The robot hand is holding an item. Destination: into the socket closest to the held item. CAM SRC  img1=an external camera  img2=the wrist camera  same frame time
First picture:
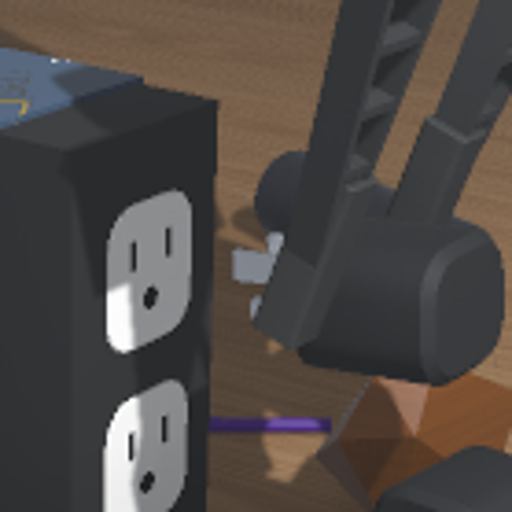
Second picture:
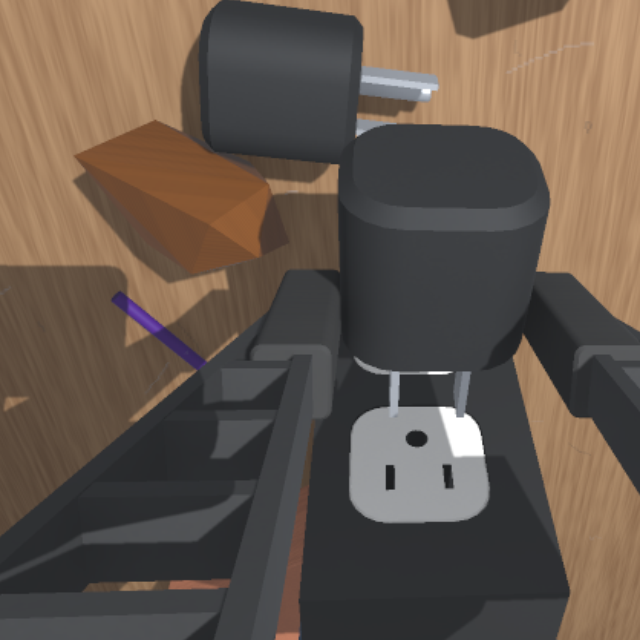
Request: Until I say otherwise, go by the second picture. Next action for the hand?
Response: Tilt the item's back end 6° away from the camera, pivoting on its tip. Shift the item 4.0 mm away from the camera. Then push it straight in.
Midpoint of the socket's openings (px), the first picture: [151, 271]
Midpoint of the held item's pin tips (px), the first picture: [253, 280]
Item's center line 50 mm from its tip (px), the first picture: [464, 308]
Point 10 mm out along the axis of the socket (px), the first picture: [188, 281]
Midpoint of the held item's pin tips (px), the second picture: [424, 385]
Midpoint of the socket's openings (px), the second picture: [418, 458]
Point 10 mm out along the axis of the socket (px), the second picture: [420, 427]
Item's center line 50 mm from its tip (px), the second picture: [443, 170]
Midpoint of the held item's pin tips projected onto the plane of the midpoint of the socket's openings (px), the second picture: [418, 472]
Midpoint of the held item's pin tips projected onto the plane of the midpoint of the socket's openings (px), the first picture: [151, 254]
